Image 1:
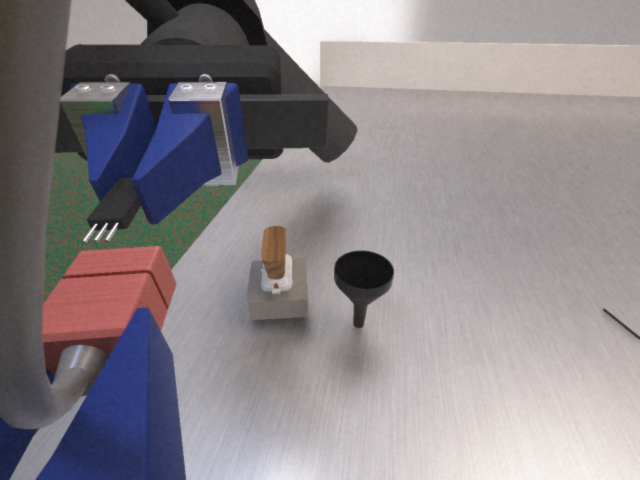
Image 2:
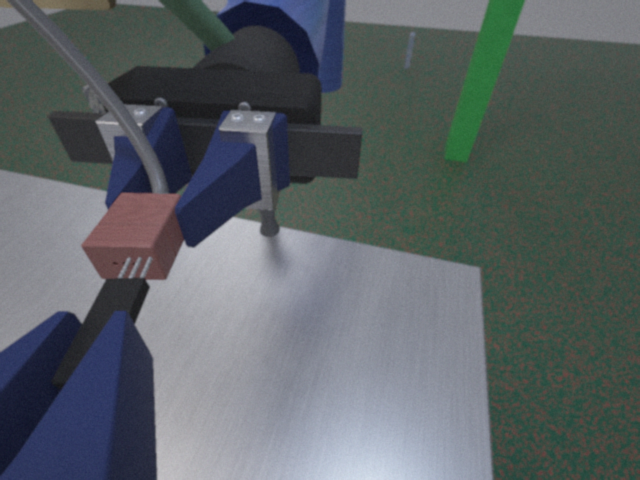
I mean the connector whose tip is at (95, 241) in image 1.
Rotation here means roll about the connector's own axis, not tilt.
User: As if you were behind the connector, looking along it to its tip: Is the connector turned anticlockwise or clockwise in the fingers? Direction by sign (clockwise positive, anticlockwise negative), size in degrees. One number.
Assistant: 0
